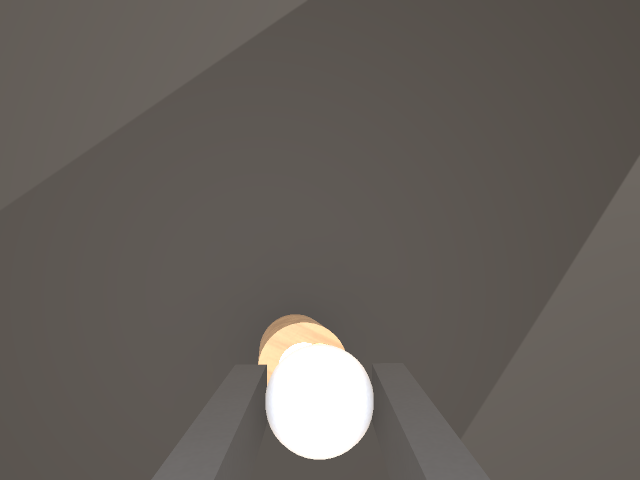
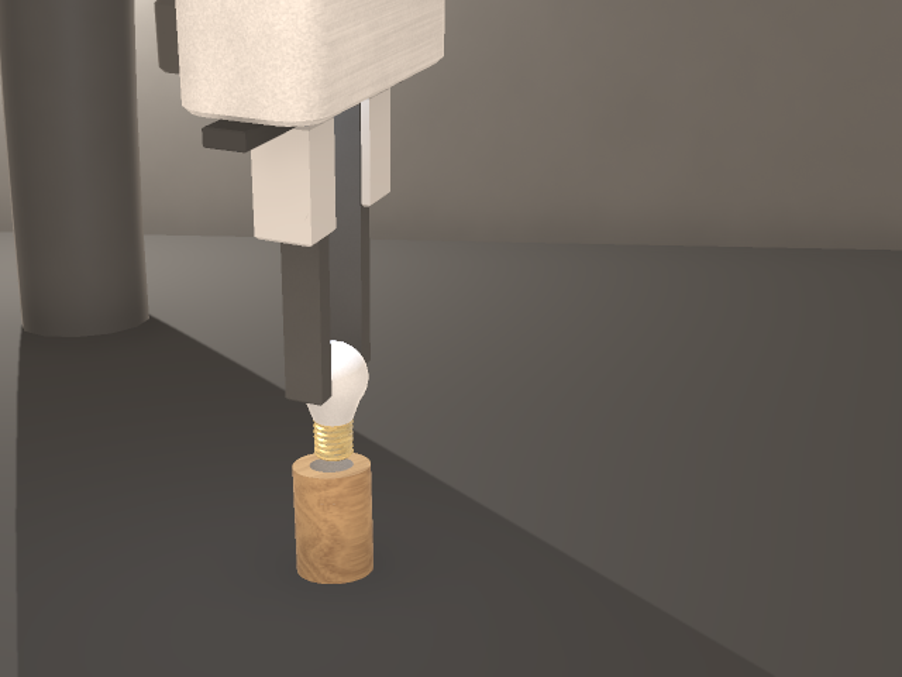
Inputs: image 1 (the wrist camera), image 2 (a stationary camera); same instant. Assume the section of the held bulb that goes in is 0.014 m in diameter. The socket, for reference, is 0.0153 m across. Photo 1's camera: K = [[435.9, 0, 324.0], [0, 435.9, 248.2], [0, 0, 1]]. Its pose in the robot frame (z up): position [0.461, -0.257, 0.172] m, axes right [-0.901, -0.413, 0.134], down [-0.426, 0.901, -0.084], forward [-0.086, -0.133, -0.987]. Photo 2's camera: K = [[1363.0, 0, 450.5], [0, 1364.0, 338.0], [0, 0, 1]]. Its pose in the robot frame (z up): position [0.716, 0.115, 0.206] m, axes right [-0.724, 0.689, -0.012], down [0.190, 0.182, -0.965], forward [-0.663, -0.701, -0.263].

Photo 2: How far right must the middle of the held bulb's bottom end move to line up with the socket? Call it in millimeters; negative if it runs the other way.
-1
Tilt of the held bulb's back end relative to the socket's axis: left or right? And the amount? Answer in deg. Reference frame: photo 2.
1 degree right
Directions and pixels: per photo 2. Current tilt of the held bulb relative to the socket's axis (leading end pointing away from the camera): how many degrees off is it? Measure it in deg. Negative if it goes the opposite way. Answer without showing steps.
+8
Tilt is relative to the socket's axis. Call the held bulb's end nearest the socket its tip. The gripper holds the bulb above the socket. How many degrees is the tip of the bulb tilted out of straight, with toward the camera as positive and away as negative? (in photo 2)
-8°
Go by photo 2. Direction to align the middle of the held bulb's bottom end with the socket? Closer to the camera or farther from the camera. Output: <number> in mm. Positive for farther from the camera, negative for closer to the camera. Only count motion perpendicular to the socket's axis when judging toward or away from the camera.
-5
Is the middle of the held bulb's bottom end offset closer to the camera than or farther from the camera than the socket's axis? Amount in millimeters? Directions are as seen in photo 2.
5 mm farther
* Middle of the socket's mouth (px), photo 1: x=303, y=368
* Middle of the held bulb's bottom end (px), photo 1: x=319, y=365
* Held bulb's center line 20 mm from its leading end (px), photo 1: x=319, y=386
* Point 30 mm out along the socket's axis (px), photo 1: x=314, y=392
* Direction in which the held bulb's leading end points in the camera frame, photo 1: [-0.01, 0.00, 1.00]
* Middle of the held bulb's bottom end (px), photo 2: x=333, y=452
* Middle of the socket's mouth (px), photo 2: x=331, y=464
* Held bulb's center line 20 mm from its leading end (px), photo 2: x=332, y=401
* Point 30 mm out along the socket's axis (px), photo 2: x=328, y=382
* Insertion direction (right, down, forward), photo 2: [0.01, 0.96, 0.26]
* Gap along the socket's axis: 3 mm
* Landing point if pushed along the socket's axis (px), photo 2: x=334, y=460
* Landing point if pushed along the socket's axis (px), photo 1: x=318, y=363
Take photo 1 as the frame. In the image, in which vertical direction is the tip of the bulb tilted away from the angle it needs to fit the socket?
Up
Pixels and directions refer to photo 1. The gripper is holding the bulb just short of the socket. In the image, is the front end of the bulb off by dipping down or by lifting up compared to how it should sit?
up
